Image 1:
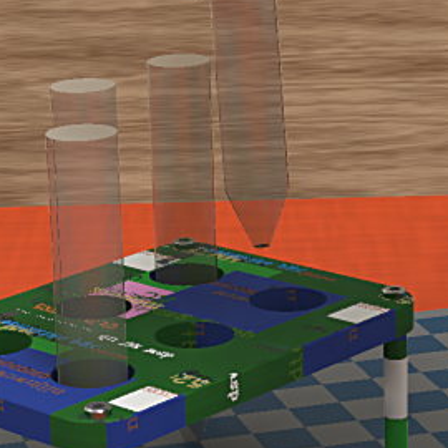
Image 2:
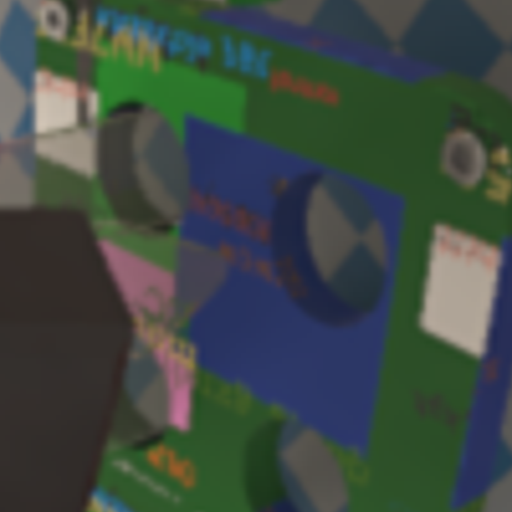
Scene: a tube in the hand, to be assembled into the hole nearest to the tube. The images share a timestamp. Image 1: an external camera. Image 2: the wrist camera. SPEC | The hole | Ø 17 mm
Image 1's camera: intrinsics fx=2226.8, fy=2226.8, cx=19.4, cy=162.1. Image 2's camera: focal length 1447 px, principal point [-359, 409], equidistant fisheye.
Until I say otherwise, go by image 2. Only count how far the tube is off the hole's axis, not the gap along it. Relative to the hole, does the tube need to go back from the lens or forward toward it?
Forward toward the lens, 5.6 mm.

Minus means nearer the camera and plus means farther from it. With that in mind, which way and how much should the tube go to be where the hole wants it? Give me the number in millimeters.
-5.6 mm

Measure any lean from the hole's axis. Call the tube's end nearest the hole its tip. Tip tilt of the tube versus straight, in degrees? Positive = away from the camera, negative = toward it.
-3.3°

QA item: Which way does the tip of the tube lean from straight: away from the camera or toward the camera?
The tip leans 3.3° toward the camera.

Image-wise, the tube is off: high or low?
High

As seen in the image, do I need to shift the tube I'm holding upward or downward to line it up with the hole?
downward

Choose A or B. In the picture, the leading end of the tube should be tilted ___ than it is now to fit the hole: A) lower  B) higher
B

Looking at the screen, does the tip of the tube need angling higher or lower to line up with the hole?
Higher
